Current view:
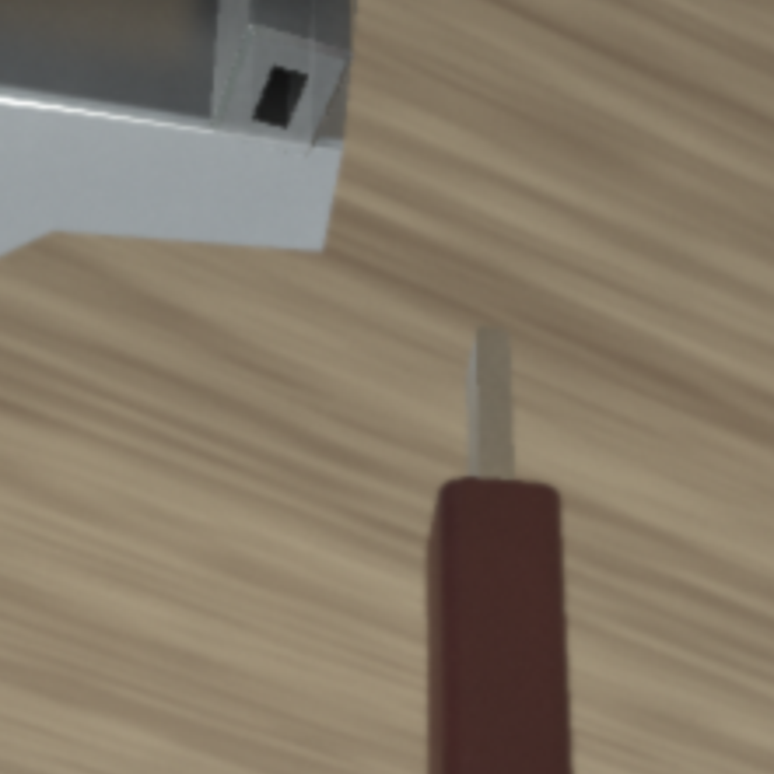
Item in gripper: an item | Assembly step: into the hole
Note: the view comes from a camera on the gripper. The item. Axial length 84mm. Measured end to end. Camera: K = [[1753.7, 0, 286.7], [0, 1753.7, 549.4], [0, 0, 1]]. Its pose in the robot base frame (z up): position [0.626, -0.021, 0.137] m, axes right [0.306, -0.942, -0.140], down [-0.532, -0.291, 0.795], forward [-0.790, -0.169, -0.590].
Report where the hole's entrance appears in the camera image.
(280, 97)
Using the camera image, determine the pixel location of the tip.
(487, 345)
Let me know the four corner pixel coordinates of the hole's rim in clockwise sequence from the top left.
(272, 64), (309, 74), (287, 129), (251, 119)
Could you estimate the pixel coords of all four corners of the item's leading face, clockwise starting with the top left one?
(478, 325), (504, 328), (496, 364), (470, 362)
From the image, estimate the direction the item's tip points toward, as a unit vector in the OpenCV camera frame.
[0.05, -0.80, 0.60]
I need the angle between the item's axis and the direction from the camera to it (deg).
47°
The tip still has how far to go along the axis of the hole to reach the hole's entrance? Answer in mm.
10.8 mm
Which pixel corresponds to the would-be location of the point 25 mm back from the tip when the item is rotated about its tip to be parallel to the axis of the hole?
(510, 718)
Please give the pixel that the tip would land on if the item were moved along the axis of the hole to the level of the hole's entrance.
(479, 215)
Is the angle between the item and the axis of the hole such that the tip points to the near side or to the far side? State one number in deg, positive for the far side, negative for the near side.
1
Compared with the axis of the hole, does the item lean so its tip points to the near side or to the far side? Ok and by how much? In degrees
far side, 1°
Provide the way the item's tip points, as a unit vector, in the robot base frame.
[-0.03, 0.08, -1.00]
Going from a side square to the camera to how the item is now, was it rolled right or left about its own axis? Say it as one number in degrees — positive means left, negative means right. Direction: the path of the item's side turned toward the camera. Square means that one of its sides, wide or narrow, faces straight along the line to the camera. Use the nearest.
-10
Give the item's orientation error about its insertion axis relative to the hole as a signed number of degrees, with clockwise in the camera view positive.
-15°
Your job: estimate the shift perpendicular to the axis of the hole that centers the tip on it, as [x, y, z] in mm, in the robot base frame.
[4.8, 14.4, 1.6]
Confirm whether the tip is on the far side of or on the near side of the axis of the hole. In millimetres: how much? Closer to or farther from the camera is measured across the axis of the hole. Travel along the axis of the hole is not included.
far side, 9.7 mm
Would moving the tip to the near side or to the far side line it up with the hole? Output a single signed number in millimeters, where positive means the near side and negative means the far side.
9.7
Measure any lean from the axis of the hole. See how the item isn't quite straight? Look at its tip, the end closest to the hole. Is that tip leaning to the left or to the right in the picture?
Right
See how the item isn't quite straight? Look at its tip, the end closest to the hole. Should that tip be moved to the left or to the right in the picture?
Left
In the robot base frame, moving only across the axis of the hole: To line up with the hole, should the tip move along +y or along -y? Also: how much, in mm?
+y, 14.4 mm
